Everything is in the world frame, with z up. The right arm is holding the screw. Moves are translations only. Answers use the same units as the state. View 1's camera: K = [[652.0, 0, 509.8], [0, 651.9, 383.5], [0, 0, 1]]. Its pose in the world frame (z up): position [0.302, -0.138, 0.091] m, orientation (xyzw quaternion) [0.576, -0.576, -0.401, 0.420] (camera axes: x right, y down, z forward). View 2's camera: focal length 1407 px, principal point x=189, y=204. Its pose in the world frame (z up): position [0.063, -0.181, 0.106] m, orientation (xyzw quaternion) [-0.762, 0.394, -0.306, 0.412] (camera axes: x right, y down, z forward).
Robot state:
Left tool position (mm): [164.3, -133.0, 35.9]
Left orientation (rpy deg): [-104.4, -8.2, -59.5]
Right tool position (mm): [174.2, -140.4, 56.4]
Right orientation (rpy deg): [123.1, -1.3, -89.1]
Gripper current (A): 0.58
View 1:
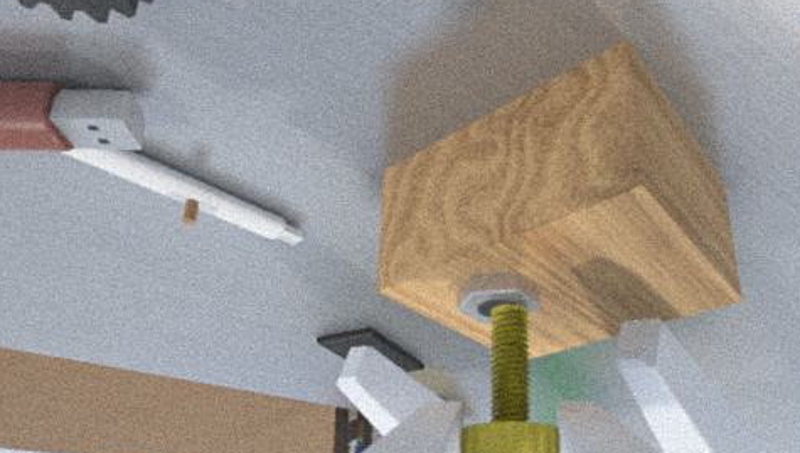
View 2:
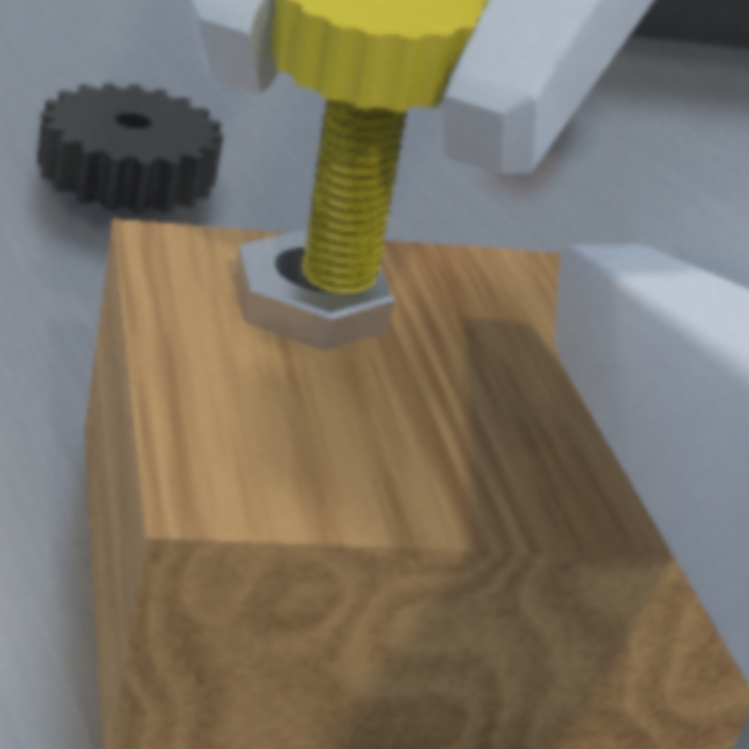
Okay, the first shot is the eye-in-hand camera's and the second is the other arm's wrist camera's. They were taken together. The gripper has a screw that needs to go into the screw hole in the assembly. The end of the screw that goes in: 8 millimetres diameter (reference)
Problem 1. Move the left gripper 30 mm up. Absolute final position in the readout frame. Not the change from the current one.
[164.3, -133.0, 65.9]
